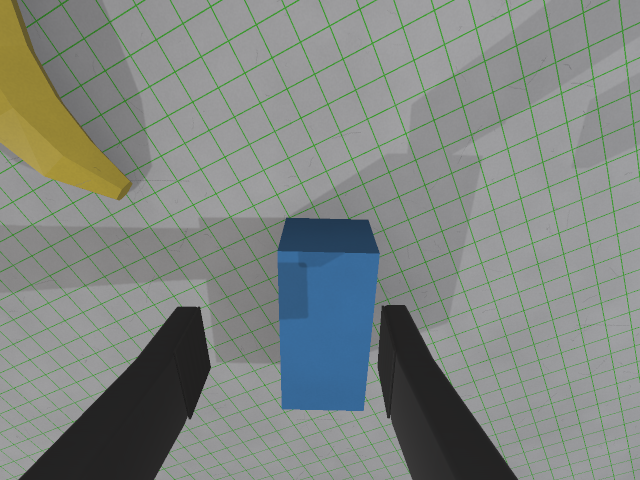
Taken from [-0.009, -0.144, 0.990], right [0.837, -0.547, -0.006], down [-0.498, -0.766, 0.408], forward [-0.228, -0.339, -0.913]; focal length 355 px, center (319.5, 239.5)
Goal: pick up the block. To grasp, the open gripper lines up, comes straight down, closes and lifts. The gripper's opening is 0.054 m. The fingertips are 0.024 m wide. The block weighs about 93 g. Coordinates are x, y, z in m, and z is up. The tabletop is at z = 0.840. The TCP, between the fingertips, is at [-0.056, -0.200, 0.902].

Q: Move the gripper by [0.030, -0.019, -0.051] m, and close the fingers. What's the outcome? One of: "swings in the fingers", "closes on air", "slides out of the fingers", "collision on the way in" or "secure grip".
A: collision on the way in

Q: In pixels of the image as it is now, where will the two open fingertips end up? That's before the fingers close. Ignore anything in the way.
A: [319, 261] and [441, 260]

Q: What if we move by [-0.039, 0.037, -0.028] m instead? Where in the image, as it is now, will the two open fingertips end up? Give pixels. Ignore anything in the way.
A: [82, 268] and [227, 267]

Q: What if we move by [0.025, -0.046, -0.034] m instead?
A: [345, 331] and [472, 330]

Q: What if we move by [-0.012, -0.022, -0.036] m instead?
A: [243, 330] and [367, 329]
